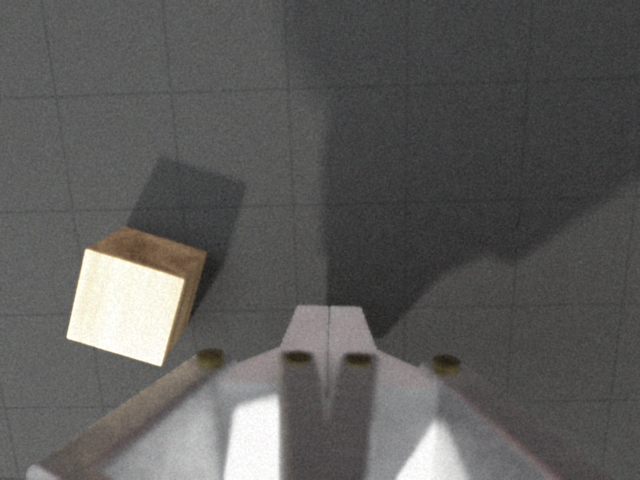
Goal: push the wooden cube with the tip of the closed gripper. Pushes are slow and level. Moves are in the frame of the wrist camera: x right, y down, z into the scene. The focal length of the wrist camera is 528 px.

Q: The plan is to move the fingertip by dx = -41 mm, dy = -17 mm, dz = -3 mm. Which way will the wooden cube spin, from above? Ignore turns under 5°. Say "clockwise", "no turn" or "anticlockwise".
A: anticlockwise

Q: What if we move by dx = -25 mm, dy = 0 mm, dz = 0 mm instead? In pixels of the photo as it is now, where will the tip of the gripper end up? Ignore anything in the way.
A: [222, 353]

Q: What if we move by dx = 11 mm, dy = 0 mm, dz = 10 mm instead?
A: [370, 344]
